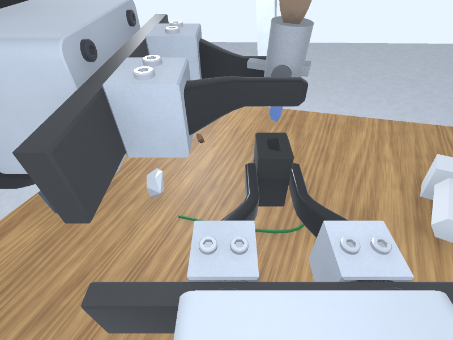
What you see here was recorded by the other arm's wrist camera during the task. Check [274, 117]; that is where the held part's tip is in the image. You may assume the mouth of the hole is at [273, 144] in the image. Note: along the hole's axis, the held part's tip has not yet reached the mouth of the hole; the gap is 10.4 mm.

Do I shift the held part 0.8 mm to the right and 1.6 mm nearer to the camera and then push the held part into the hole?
Not yet. Swing the held part's tail end 3 deg to the left, pivoting on its tip. Roll it 16 deg anticlockwise, as seen from its tail end. Then make that move, and push it straight in.
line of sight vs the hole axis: 56 deg
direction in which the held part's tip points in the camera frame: [-0.05, 0.74, 0.67]
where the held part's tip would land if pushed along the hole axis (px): [271, 141]
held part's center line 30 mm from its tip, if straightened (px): [286, 24]
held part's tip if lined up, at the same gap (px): [276, 120]
